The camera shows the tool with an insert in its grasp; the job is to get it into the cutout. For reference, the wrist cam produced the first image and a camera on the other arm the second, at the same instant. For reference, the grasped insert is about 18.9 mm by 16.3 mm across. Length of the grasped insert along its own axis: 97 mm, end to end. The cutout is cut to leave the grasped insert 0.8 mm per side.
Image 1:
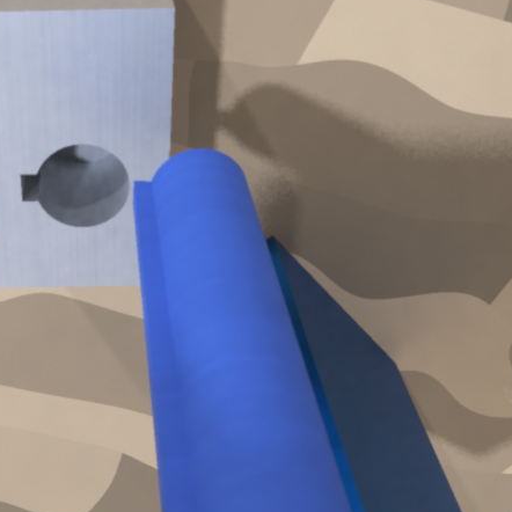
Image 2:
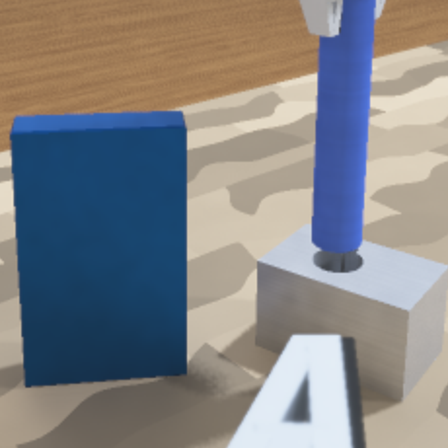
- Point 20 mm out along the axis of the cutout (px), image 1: (82, 243)
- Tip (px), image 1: (197, 191)
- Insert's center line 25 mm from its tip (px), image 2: (339, 169)
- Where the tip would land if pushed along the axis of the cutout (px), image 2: (333, 291)
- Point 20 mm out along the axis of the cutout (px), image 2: (340, 207)
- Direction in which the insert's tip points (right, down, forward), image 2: [-0.02, 0.96, 0.28]
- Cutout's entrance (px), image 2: (337, 260)
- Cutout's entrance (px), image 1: (82, 186)
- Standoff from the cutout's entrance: 18.2 mm
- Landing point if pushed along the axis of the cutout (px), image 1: (187, 142)
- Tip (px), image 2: (336, 241)
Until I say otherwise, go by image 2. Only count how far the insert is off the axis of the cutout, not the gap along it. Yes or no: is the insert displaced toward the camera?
Yes
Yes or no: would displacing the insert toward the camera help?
No
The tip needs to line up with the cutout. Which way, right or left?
Right
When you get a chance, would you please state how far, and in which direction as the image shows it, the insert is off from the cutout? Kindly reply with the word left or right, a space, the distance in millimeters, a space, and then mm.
left 0.8 mm
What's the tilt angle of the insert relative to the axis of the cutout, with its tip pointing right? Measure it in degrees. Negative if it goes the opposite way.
0
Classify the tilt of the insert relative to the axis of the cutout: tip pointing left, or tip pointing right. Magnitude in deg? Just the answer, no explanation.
0 degrees
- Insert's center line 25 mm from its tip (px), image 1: (216, 276)
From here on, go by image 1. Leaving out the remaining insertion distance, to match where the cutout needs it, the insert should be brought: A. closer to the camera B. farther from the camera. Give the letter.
B
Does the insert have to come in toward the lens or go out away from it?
out
